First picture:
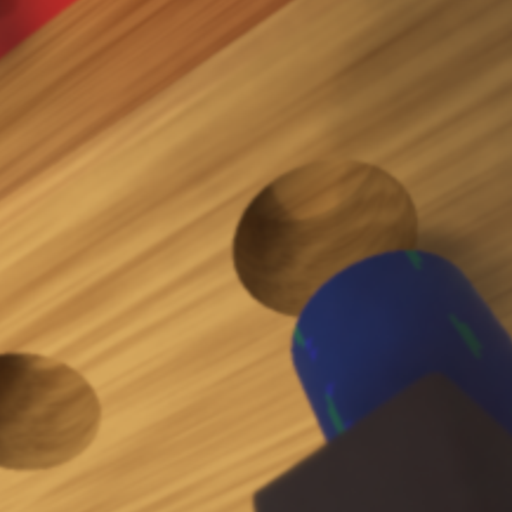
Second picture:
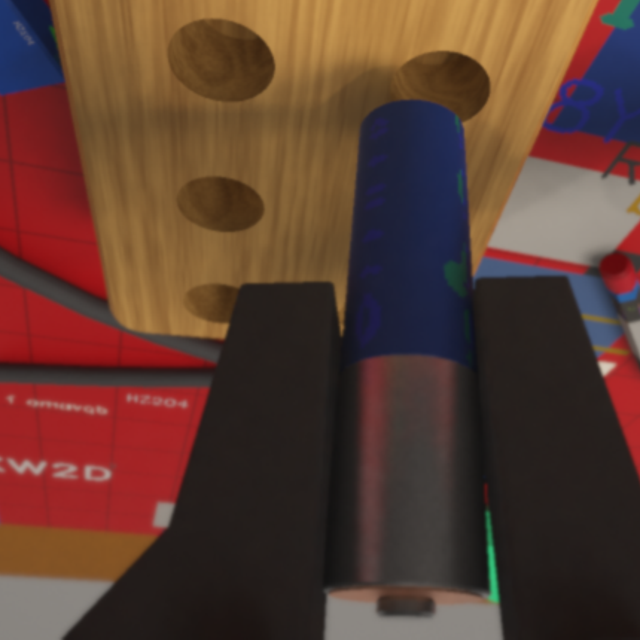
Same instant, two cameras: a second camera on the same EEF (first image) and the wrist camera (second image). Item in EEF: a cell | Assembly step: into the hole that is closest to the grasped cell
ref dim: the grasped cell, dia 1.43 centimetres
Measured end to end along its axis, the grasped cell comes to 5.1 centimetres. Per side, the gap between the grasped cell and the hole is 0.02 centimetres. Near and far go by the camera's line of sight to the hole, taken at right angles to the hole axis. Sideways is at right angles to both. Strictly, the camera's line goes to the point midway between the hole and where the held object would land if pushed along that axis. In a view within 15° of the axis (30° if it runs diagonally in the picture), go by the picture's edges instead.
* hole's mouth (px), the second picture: (440, 91)
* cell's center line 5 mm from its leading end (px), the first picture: (403, 368)
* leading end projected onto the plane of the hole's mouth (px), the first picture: (362, 271)
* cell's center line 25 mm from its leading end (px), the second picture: (409, 308)
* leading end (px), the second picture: (411, 132)

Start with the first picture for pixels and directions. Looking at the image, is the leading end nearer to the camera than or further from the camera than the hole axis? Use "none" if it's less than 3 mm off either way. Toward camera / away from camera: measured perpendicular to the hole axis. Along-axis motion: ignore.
further

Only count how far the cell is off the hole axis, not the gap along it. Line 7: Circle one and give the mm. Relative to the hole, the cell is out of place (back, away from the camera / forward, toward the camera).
Back, away from the camera, 4 mm

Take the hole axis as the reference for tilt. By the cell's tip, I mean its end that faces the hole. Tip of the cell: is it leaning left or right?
Left.

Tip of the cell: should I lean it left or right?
Right.
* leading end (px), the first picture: (381, 330)
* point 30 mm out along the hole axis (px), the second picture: (458, 267)
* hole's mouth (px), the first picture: (324, 243)
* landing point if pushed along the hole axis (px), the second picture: (410, 94)

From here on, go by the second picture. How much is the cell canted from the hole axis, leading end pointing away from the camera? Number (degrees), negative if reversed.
-6.6

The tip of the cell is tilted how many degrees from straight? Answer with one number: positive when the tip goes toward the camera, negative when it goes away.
+6.6°
